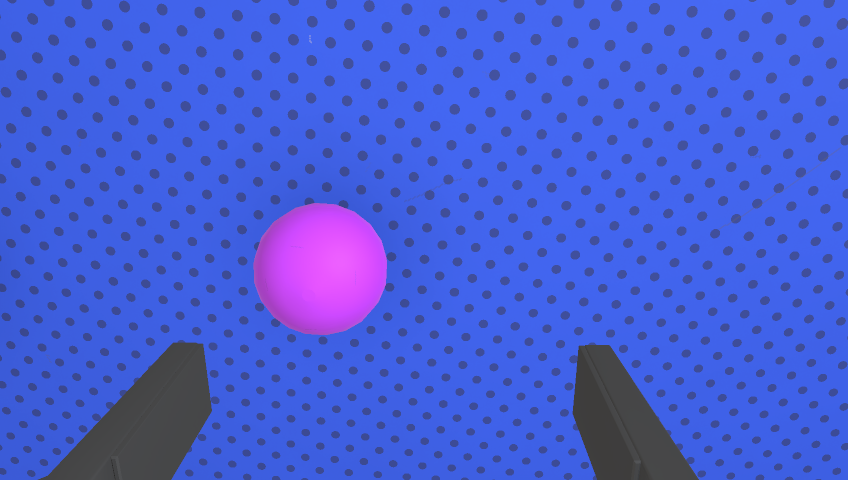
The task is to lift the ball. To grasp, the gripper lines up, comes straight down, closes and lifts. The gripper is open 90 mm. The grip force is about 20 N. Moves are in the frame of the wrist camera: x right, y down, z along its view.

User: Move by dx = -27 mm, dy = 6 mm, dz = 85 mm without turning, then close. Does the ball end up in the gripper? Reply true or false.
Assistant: false

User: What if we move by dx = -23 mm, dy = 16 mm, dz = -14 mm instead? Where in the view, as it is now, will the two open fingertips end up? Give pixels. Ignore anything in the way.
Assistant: [79, 464] and [484, 467]

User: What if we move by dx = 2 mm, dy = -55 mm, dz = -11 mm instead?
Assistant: [199, 147] and [597, 147]

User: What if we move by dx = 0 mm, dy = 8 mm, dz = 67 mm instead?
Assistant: [275, 357] and [527, 359]

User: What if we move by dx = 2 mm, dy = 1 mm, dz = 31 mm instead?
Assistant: [252, 358] and [554, 359]
